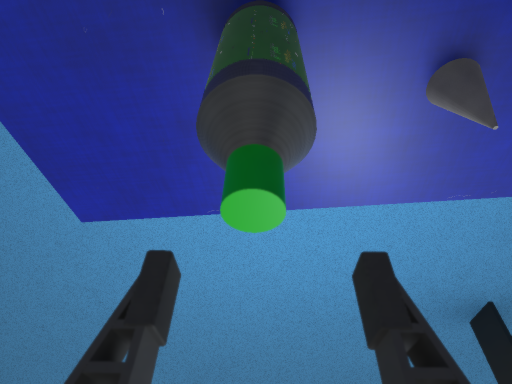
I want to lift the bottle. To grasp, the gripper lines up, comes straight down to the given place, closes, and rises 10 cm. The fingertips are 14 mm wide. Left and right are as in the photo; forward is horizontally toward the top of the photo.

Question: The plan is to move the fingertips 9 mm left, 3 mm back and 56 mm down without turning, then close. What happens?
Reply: It's held firmly, and lifts cleanly.
